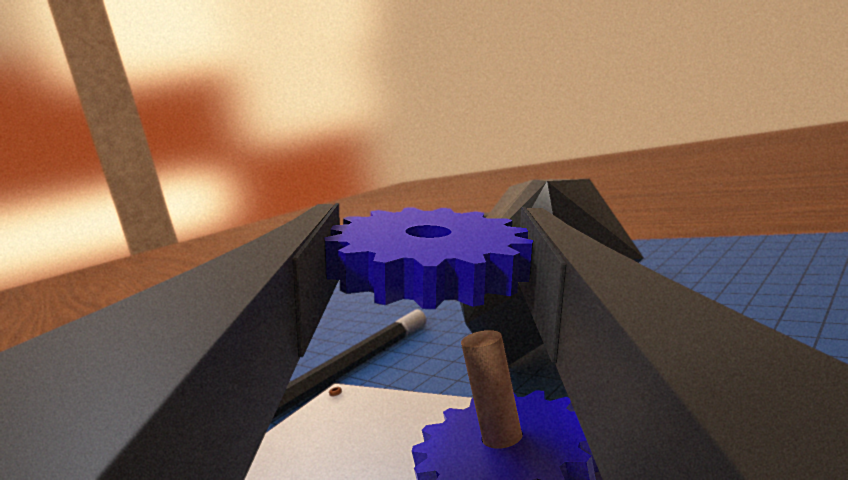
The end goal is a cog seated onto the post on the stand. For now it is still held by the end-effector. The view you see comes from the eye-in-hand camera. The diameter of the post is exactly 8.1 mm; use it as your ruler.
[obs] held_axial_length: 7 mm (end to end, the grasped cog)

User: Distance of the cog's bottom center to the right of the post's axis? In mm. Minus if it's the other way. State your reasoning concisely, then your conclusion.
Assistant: Bottom at (427, 267), post at (481, 338)
Gap along the axis ≈ 16.8 mm
Pushed straight on, it lands at (446, 350)
Its miss has a component of 36.2 px left
Scale that way ≈ 5.17 px/mm
Offset = 36.2 / 5.17 = 7.0 mm
=> -7.0
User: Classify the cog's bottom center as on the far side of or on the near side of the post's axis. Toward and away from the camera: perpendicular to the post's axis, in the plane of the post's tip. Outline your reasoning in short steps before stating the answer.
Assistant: Bottom at (427, 267), post at (481, 338)
Gap along the axis ≈ 16.8 mm
Pushed straight on, it lands at (446, 350)
Its miss has a component of 4.4 px to the near side
Scale that way ≈ 1.95 px/mm
Offset = 4.4 / 1.95 = 2.3 mm
=> Near side
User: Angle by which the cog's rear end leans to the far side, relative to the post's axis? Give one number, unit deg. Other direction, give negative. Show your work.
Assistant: If it were straight, the cog would be seen about 77° from end-on
It's seen about 70° from end-on
Its rear end leans 77 - 70 = 7° to the near side, so its bottom points to the far side
=> -7
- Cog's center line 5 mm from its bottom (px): (428, 241)
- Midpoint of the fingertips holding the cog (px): (429, 241)
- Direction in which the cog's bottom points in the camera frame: [-0.01, 0.96, 0.29]
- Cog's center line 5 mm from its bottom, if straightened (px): (421, 241)
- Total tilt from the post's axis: 15°
